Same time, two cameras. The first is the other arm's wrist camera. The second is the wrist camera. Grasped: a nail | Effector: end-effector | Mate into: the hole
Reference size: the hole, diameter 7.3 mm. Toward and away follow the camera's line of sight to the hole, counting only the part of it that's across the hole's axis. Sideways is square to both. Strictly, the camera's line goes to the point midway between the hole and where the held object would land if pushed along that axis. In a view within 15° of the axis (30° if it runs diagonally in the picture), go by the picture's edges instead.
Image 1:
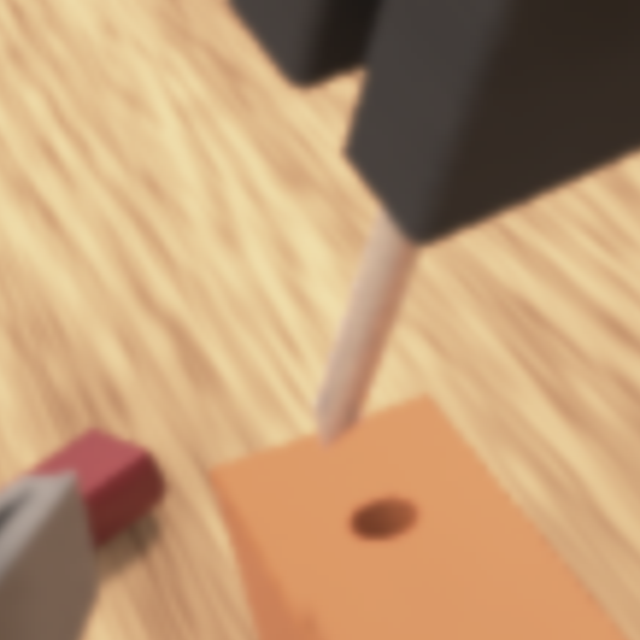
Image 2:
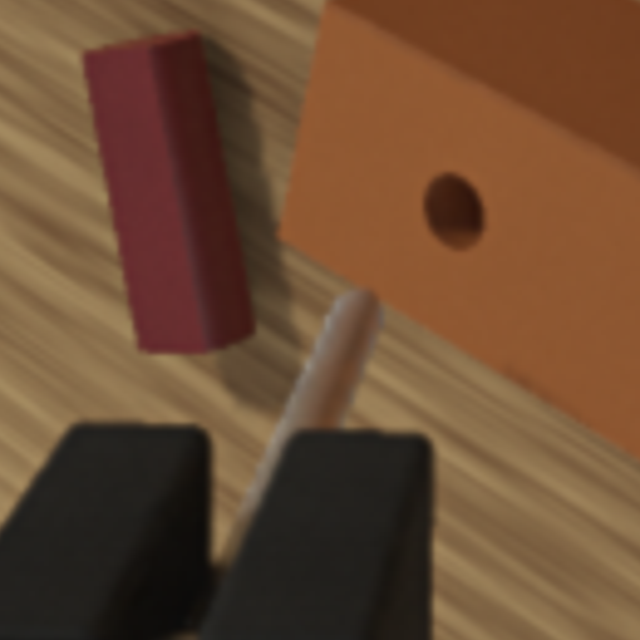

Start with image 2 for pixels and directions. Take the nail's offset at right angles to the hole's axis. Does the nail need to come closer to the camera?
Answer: Yes.
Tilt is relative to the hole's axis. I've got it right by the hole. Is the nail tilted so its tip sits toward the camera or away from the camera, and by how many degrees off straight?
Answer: Tip away from the camera, 31°
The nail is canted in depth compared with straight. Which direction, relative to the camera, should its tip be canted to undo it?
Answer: Toward the camera
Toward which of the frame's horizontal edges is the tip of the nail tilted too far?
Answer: Toward the top edge
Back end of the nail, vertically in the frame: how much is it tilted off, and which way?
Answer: 14°, down
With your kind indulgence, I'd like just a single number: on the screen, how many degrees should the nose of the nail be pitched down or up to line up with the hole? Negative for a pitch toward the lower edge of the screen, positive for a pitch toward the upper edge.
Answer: -14°
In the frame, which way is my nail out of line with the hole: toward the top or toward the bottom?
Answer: bottom
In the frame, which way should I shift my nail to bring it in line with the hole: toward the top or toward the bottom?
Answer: top
